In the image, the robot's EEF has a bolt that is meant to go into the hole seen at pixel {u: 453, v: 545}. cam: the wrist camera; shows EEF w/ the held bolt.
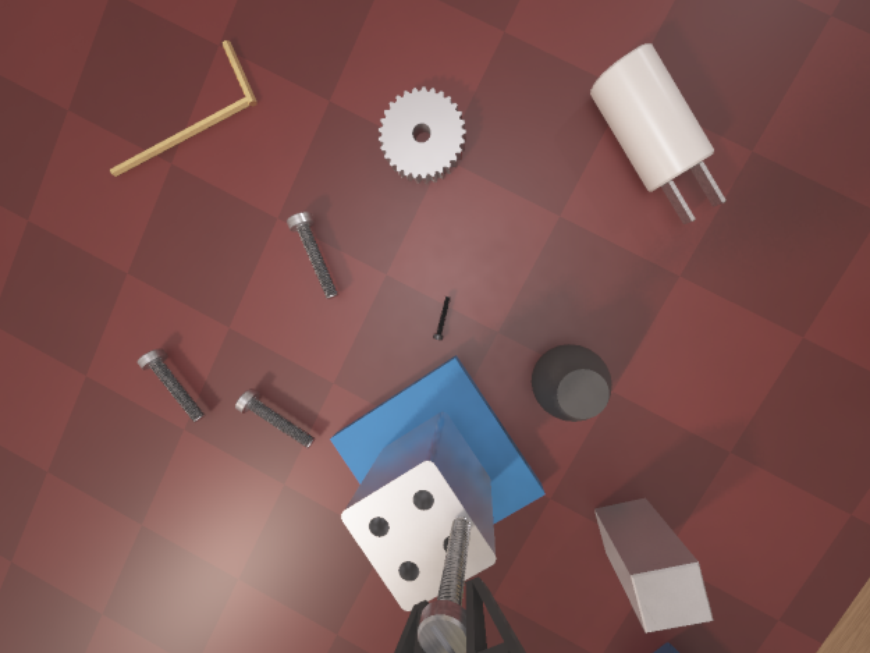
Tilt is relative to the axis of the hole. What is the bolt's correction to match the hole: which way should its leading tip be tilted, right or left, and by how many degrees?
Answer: Left, 3 degrees

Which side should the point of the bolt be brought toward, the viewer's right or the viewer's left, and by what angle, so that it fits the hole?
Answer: The viewer's left, 3°

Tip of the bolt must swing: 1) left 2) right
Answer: 1

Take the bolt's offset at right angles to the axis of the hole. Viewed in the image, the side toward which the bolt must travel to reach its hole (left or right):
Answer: Left

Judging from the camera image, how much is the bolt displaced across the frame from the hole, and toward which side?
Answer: 1.8 mm toward the right

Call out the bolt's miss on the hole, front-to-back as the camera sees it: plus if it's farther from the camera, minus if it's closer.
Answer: -7.1 mm

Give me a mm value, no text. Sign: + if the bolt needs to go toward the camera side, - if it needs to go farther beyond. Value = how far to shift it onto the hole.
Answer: -7.1

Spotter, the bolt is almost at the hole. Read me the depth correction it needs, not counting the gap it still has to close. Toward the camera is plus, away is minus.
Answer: -7.1 mm

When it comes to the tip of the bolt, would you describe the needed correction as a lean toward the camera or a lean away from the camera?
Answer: Away
